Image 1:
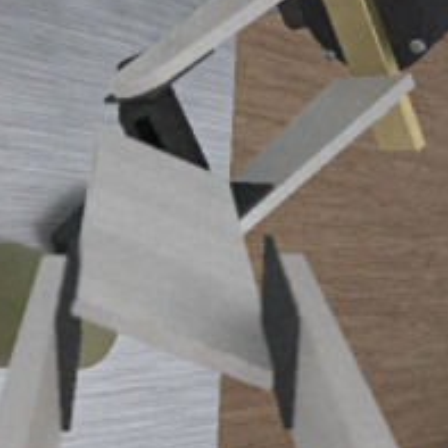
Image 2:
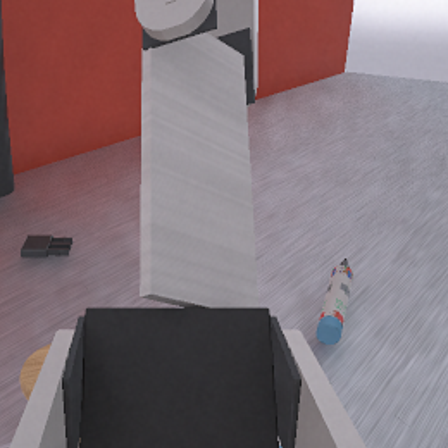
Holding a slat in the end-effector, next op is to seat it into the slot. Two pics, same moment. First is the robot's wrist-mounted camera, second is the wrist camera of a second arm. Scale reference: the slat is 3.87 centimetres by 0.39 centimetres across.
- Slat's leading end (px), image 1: (162, 158)
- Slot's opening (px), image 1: (170, 179)
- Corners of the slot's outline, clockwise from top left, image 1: (131, 122), (148, 115), (206, 233), (190, 240)
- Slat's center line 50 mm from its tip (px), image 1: (168, 243)
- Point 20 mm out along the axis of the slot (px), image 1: (172, 210)
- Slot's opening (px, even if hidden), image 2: (176, 313)
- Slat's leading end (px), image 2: (203, 309)
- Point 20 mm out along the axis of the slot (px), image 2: (175, 240)
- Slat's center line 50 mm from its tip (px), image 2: (198, 138)
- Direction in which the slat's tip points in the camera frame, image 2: [0.00, 0.94, -0.34]
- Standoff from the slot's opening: 0.7 mm
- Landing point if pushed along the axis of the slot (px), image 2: (204, 312)
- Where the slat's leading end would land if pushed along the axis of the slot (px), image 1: (162, 157)

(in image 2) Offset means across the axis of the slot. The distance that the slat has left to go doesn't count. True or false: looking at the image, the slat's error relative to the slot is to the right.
True

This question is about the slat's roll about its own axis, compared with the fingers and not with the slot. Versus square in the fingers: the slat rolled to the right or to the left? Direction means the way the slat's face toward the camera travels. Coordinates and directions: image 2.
Left

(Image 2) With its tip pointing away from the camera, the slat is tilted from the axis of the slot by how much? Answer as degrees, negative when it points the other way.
0

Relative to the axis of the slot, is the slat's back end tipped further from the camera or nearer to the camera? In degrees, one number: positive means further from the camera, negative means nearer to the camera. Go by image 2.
0

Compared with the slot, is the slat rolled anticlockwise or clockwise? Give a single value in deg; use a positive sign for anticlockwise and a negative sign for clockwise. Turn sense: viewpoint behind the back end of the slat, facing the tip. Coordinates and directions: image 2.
40

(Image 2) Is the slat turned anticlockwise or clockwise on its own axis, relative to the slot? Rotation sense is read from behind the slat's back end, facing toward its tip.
Anticlockwise

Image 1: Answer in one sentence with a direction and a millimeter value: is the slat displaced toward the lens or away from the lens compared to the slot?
It is displaced 6.8 mm toward the lens.

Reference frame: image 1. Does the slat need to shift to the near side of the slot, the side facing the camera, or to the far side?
far
